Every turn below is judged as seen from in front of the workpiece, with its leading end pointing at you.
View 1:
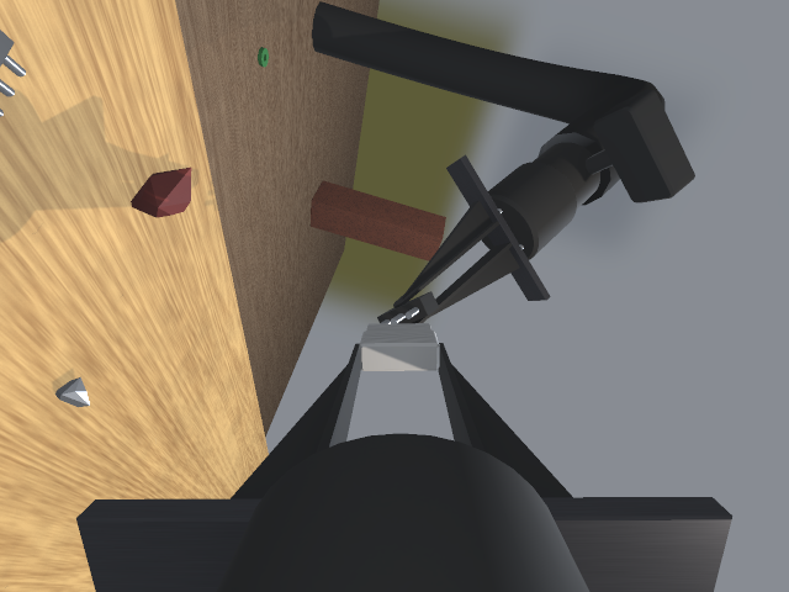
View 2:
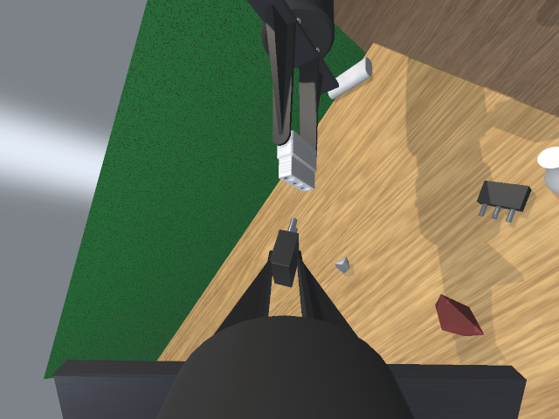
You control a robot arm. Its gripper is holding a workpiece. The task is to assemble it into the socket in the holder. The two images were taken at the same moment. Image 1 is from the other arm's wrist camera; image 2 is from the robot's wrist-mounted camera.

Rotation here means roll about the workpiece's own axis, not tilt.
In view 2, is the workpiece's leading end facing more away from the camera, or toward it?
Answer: Away
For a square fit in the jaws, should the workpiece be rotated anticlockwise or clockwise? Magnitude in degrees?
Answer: 3.5° anticlockwise
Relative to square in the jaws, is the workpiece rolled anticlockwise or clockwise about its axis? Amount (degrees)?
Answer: 3.5° clockwise
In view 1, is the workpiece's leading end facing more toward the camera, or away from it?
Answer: Toward
